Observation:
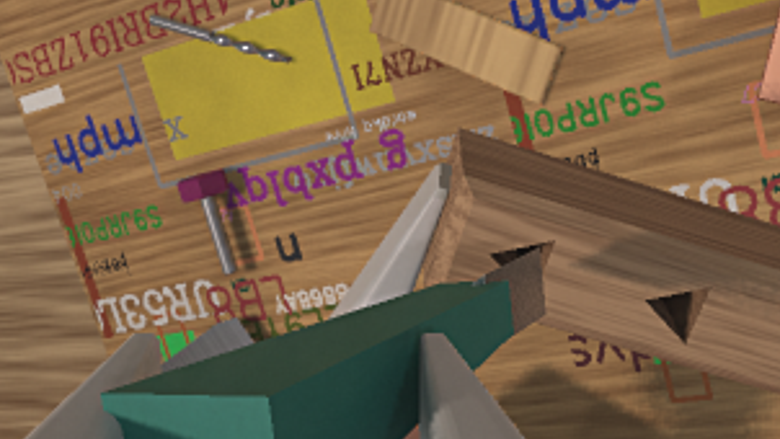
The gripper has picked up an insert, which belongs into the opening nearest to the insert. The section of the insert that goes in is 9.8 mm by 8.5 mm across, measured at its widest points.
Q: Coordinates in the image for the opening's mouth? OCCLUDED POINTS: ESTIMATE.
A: [525, 265]
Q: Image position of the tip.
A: [525, 280]
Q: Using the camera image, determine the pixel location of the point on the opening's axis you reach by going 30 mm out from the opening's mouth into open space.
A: [545, 347]
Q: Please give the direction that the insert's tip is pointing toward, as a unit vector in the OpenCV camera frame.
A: [0.46, -0.23, 0.86]
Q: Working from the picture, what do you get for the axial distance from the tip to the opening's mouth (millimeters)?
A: 12.4
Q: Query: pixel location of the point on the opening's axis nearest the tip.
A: [532, 295]
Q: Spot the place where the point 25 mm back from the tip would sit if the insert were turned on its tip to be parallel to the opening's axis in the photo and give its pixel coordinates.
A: [542, 355]
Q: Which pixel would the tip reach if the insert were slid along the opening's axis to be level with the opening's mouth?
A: [518, 250]
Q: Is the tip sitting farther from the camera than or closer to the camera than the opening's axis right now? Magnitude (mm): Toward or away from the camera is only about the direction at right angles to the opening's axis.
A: 2.5 mm closer
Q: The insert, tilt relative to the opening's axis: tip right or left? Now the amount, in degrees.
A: 23.0° right
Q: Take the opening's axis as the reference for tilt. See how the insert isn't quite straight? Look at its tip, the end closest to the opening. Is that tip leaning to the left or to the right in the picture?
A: Right
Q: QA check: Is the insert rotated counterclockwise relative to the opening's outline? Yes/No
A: Yes
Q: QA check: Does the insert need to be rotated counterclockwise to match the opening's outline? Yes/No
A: No
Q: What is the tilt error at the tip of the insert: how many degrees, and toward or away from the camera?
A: 15.1° away from the camera
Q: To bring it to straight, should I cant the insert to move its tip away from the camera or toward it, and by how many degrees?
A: Tip toward the camera, 15.1°
